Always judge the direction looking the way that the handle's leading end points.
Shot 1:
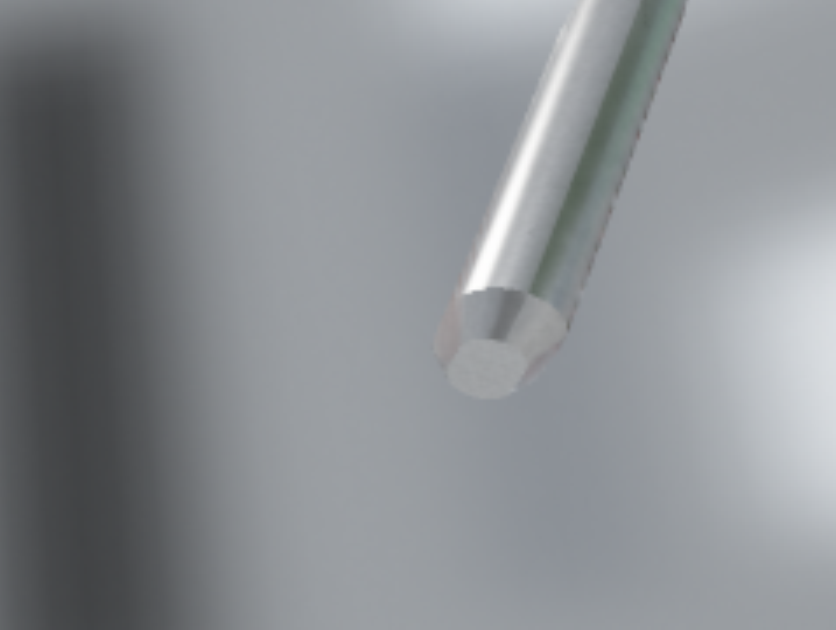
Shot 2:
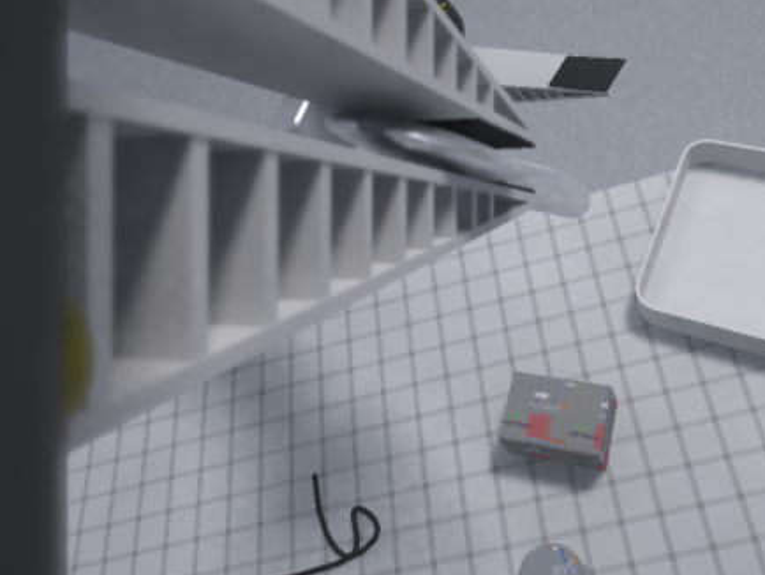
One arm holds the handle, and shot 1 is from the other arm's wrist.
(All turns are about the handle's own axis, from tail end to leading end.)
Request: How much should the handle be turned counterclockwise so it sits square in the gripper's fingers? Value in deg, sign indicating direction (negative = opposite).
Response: +15
